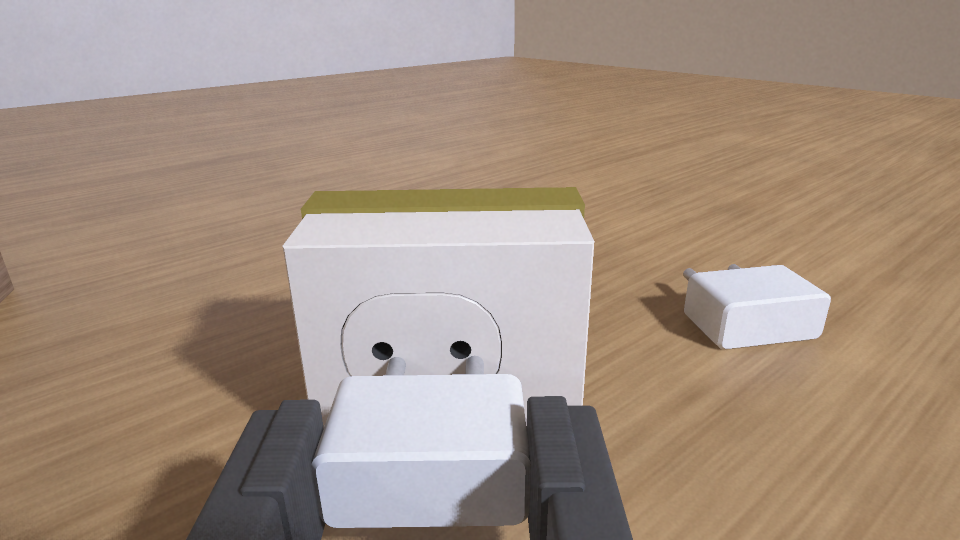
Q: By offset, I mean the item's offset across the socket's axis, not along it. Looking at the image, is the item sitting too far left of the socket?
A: No
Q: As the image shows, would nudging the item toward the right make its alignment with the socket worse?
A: Yes
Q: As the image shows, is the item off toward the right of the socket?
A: Yes
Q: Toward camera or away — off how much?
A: 2.9 mm away from the camera.
